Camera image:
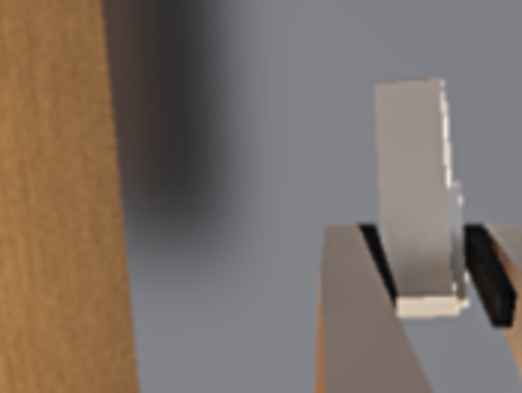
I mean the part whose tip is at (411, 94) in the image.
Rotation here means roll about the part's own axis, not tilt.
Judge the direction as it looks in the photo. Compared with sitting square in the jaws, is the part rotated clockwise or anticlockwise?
anticlockwise
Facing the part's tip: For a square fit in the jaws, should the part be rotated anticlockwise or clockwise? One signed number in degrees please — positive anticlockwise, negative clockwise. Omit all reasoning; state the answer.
15
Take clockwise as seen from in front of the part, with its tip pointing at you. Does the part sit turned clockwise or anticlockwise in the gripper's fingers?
clockwise
